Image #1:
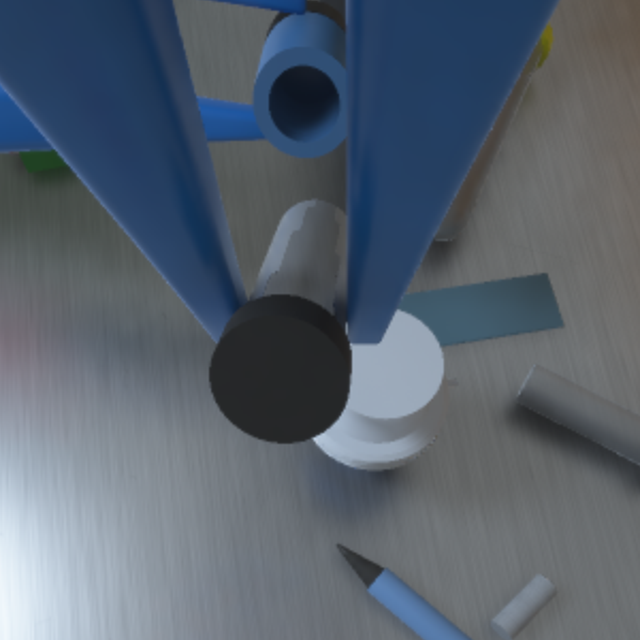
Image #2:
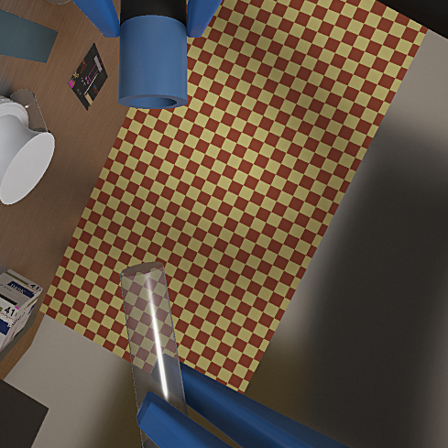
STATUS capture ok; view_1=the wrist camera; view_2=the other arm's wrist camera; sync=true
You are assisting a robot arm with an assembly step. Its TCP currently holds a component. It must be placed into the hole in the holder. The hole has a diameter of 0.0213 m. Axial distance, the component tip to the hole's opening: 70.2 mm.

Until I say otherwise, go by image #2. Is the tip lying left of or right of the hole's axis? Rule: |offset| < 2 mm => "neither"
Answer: left
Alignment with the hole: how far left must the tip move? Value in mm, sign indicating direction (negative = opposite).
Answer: -4.2
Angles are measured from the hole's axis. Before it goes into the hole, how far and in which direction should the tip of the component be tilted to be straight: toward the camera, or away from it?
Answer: 5° toward the camera
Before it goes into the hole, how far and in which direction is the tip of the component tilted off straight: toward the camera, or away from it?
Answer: 5° away from the camera
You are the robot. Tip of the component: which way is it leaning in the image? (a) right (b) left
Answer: b
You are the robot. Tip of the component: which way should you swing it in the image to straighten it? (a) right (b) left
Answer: a
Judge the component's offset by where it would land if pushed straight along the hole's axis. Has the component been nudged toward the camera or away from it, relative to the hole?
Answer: Away from it
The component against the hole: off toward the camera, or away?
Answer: away
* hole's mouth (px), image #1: [304, 105]
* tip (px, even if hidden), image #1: [316, 240]
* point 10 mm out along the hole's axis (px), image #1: [302, 118]
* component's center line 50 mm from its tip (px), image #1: [294, 324]
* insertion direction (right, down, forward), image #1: [0.01, -0.74, 0.67]
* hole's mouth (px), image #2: [152, 102]
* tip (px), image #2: [141, 267]
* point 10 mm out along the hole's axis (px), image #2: [152, 124]
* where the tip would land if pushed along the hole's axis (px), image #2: [143, 105]
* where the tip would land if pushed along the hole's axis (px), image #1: [323, 124]
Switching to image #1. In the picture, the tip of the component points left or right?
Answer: right
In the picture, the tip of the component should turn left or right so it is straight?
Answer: left
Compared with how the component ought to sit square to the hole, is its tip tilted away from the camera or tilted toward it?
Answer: Away from the camera
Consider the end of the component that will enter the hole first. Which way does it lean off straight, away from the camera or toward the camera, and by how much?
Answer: Away from the camera, 10°
